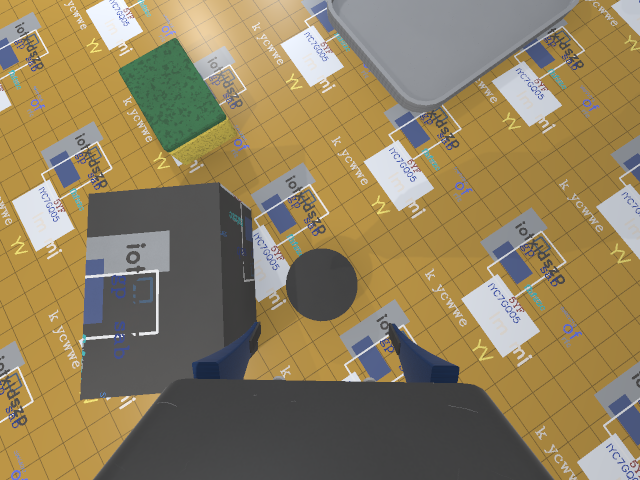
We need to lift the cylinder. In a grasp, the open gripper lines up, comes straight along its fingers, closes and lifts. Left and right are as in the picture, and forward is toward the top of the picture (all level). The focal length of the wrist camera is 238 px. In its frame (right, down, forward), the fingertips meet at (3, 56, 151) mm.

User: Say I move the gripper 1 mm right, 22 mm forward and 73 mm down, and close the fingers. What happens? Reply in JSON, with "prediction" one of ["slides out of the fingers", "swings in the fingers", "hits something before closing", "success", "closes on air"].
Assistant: {"prediction": "success"}
